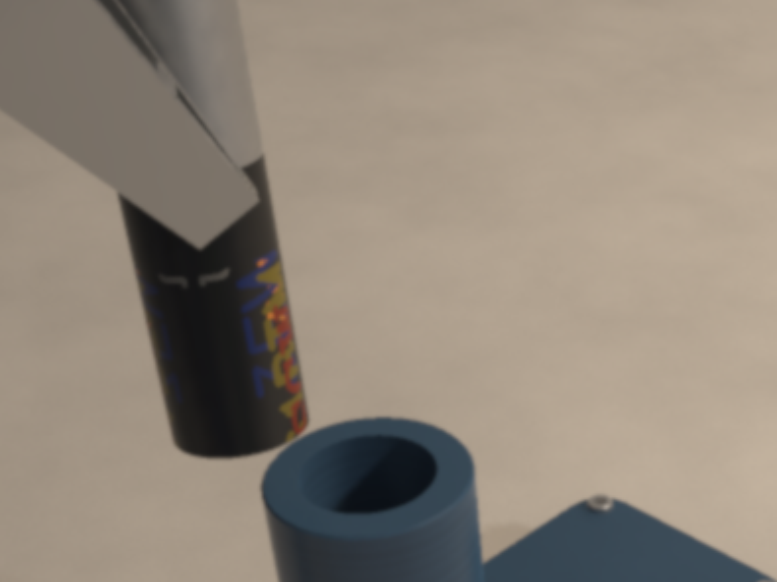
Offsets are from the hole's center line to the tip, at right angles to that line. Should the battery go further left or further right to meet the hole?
right
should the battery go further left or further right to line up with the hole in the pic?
further right
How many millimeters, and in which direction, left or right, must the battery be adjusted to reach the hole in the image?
15.9 mm, right
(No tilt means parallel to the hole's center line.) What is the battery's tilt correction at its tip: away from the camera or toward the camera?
The tip needs 8° away from the camera.
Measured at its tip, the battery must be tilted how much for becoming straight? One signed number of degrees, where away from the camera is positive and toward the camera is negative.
+8°
